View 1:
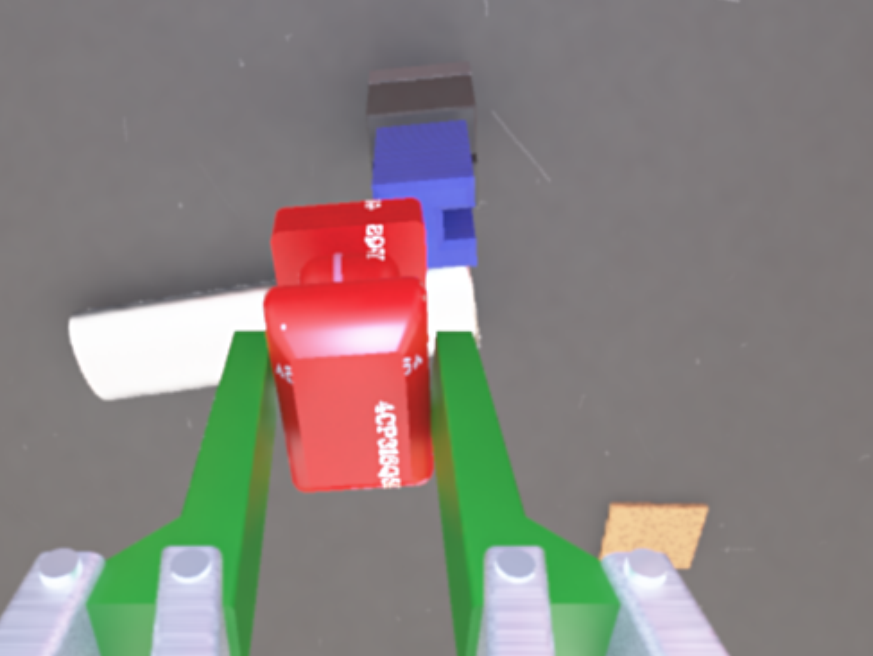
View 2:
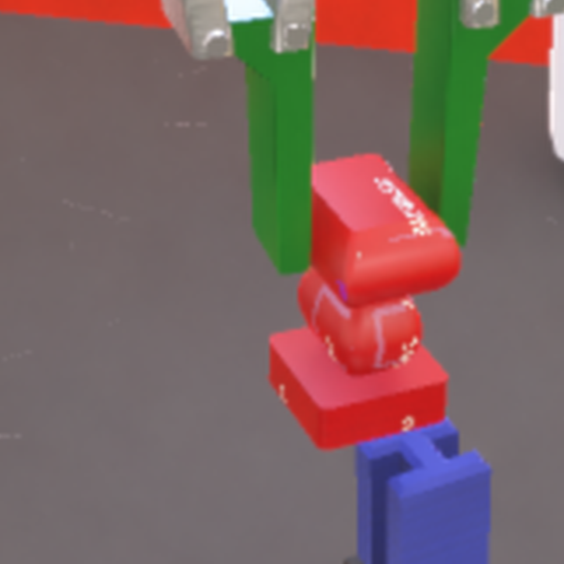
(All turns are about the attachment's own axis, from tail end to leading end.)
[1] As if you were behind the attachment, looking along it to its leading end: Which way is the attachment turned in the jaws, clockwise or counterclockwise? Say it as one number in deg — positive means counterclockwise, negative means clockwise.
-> 5

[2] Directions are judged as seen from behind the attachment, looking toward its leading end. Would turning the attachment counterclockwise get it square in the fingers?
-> no

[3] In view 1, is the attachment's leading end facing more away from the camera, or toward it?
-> away
